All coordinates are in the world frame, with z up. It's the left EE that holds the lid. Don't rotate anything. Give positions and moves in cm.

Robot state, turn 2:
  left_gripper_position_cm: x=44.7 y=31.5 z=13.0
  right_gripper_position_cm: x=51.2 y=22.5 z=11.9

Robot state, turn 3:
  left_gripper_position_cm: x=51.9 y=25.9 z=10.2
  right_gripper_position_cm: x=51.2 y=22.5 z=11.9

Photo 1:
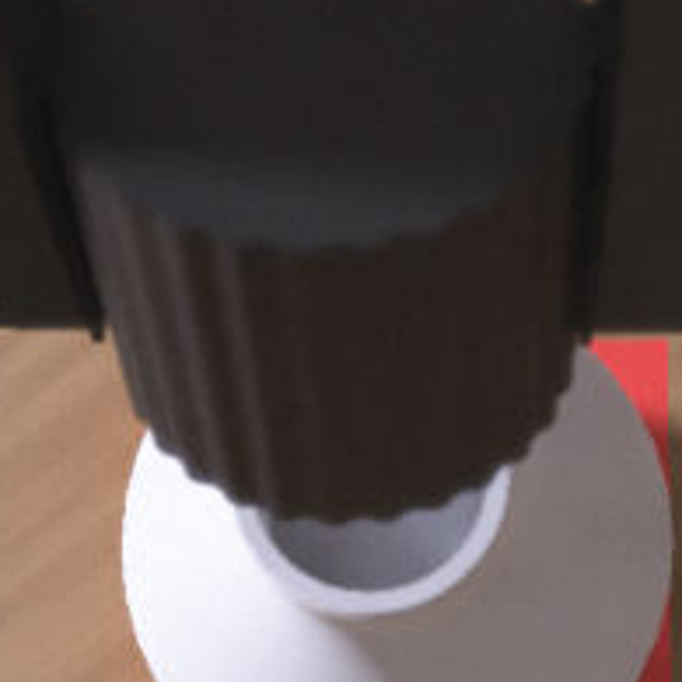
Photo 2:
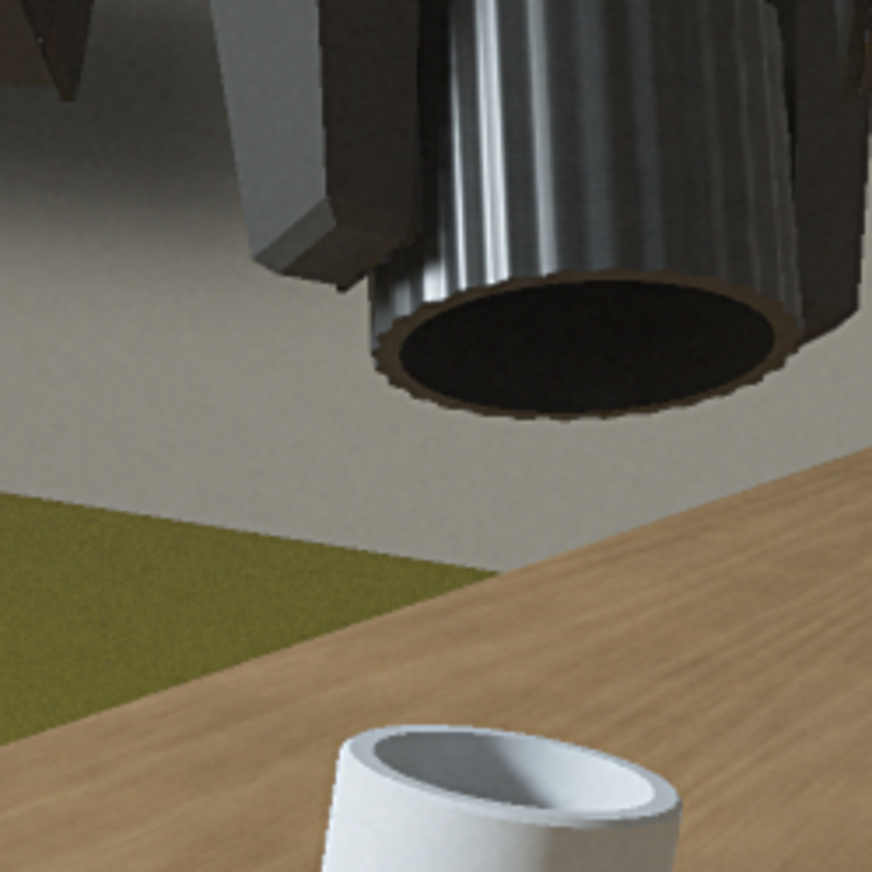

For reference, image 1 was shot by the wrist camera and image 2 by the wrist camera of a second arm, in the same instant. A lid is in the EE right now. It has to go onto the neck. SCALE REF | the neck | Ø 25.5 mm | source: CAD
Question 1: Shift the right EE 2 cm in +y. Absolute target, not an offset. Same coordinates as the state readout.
x=51.2 y=24.5 z=11.9
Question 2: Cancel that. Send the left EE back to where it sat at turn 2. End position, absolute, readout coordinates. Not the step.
x=44.7 y=31.5 z=13.0
